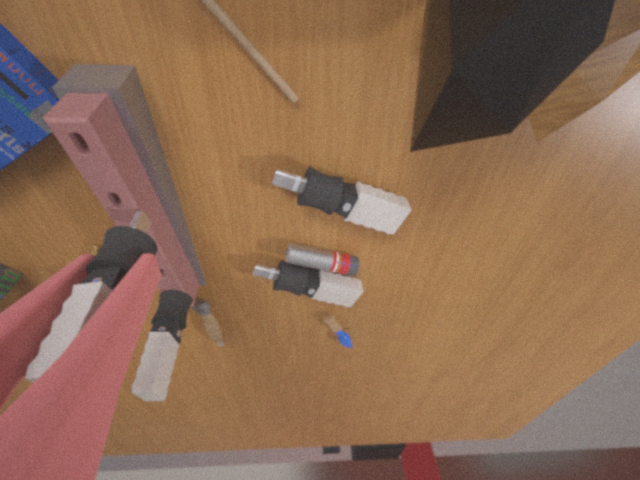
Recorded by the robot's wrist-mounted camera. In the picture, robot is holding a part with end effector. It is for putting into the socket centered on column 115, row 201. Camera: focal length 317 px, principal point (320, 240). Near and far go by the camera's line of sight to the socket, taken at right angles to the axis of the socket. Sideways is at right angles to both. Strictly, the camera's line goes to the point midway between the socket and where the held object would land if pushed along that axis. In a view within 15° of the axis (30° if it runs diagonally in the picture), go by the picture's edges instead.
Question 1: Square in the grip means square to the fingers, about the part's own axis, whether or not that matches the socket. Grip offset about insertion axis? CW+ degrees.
-10°
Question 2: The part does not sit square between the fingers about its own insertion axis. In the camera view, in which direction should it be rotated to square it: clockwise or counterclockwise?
Clockwise
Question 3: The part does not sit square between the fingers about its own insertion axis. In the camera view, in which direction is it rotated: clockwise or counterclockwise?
Counterclockwise
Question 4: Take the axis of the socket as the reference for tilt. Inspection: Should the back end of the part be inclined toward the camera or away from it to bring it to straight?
The back end should be inclined 2° away from the camera.
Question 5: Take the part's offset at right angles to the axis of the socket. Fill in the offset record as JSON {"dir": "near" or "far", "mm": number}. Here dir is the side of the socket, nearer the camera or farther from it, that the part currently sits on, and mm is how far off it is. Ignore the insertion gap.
{"dir": "far", "mm": 2.4}
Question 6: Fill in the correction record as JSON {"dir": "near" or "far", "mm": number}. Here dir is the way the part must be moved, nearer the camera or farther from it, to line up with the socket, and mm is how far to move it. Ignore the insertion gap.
{"dir": "near", "mm": 2.4}
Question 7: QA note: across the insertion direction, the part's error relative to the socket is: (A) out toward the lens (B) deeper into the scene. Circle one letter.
B
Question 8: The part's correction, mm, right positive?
-13.6 mm
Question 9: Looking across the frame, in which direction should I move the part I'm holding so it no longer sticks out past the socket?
To the left.
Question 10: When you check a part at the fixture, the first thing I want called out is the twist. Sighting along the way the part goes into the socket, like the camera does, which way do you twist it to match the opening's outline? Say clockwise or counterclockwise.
clockwise
